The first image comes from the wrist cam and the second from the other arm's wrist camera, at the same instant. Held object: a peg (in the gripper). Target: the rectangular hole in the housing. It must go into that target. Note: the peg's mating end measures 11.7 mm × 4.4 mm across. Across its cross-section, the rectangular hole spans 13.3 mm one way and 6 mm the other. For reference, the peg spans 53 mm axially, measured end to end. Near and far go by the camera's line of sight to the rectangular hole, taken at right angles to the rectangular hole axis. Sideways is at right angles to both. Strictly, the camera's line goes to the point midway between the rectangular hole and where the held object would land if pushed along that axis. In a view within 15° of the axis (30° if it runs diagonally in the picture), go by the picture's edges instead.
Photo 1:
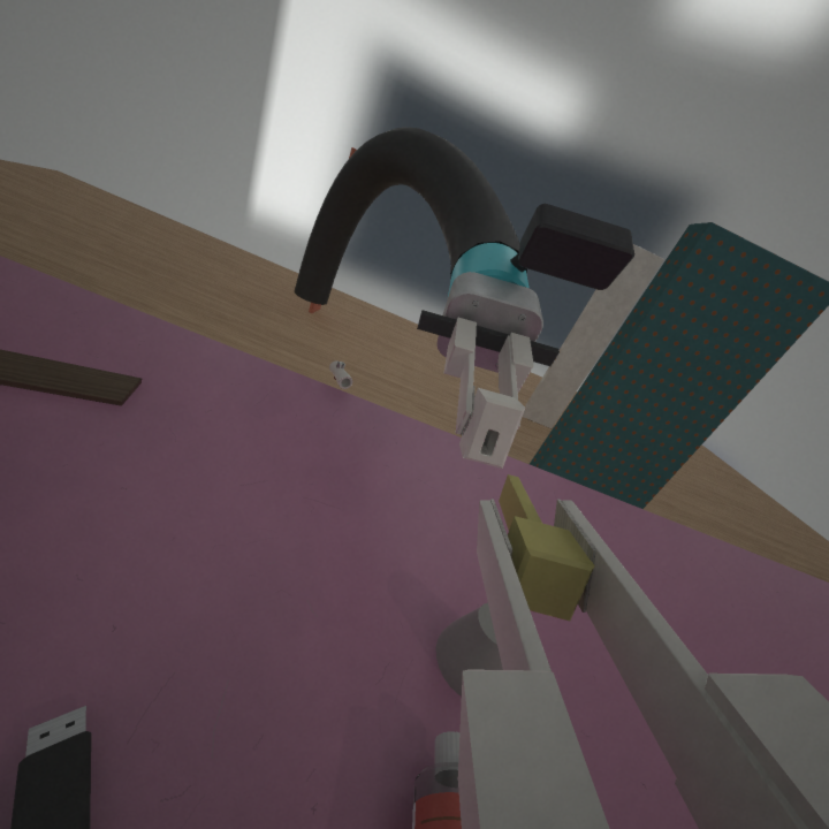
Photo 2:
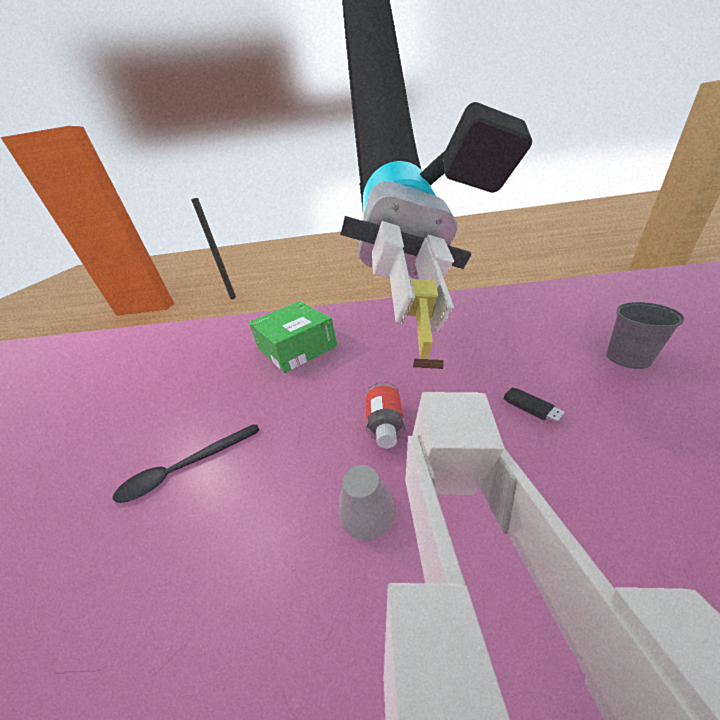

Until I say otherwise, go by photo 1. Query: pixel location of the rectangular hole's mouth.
(489, 443)
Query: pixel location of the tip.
(508, 489)
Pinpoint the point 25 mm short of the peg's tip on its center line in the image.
(523, 524)
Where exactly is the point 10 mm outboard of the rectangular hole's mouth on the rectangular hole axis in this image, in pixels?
(493, 450)
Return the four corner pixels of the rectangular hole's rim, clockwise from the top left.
(488, 429), (500, 432), (491, 456), (480, 453)
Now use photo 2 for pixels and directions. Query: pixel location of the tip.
(426, 350)
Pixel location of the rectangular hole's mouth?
(442, 424)
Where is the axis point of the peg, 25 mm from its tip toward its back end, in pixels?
(422, 318)
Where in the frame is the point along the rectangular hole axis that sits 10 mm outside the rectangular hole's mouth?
(438, 403)
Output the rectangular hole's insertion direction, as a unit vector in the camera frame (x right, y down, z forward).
[-0.02, 0.71, -0.71]
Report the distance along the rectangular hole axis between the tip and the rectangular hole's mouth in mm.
44.4 mm
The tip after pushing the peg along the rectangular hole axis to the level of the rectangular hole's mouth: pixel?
(441, 427)
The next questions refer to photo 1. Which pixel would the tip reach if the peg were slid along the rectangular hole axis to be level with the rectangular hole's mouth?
(488, 446)
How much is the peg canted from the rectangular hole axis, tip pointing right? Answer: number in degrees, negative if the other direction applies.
1
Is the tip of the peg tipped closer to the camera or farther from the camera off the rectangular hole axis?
farther
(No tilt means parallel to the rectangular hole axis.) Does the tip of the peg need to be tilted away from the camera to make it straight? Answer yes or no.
no
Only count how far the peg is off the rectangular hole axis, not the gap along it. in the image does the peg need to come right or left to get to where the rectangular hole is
right
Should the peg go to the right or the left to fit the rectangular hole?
It should go to the right.
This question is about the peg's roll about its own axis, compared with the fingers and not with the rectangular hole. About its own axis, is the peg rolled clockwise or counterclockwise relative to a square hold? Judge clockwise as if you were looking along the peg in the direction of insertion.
clockwise
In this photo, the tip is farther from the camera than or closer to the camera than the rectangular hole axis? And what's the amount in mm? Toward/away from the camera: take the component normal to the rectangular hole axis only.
1.4 mm farther
